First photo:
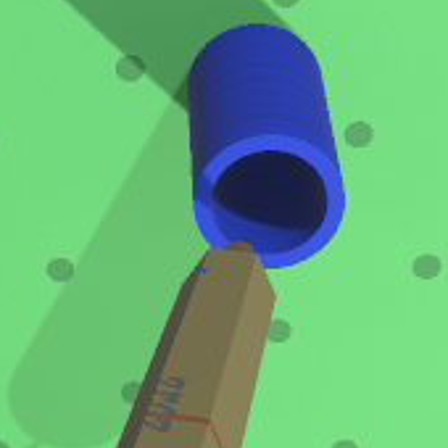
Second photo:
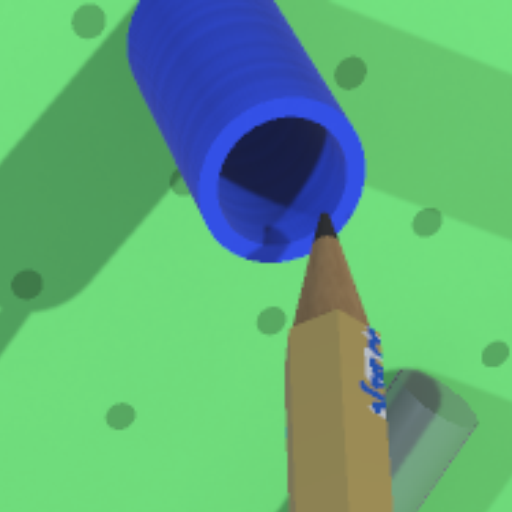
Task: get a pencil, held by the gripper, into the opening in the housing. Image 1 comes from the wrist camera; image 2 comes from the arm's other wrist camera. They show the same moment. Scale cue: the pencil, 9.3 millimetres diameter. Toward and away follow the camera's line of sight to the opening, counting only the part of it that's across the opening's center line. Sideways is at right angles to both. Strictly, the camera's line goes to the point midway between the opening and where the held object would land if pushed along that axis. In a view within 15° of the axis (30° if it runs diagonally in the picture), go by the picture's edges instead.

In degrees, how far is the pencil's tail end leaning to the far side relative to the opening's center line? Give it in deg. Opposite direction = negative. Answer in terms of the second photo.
0

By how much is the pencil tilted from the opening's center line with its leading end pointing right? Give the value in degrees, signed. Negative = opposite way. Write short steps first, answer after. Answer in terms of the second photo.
Leading end at [324, 216]
30 mm back along its center line: [335, 429]
If it were straight, that would be at [420, 385]
The difference has a component of 95.8 px left
At about 11.92 px/mm, that's 95.8 / 11.92 = 8.0 mm
Its tail end leans asin(8.0 / 30) = 15° that way, so its leading end points right
So: +15

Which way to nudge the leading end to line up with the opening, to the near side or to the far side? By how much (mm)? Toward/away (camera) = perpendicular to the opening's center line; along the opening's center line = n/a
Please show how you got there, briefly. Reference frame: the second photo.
The second photo: leading end at [324, 216], opening at [282, 182]
The first photo: leading end at [244, 242], opening at [269, 203]
Let g be the gap along the axis, d the offset away from the second photo's camera, and s the offset to the right in the second photo
s ≈ 1.8 mm
In the second photo it looks 4.6 mm out along the axis: 0.51 g + 0.86 d - 0.01 s = 4.6
In the first photo it looks -3.1 mm across the axis (right is positive): -0.95 d + 0.33 s = -3.1
Solving: g = 2.5 mm, d = 3.9 mm
So: 3.9 mm to the near side

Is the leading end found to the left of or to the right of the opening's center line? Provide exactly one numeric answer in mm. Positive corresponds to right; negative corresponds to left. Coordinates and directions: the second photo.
+1.8
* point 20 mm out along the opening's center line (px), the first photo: [280, 294]
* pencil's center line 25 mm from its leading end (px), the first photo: [224, 304]
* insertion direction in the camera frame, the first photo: [0.07, -0.47, 0.88]
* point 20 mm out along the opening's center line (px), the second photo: [341, 289]
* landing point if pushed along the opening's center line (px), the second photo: [317, 204]
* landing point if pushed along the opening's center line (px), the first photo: [243, 231]

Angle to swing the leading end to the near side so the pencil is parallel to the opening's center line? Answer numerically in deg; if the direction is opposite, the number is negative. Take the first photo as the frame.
+15

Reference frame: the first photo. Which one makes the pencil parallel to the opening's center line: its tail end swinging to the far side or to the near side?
far side

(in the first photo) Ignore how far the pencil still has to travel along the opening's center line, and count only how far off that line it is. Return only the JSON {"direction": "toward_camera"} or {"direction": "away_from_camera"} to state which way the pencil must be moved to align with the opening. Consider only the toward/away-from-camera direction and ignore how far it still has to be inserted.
{"direction": "toward_camera"}

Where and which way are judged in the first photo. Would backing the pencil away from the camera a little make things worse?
Yes

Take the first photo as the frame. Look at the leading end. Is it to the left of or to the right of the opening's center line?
left
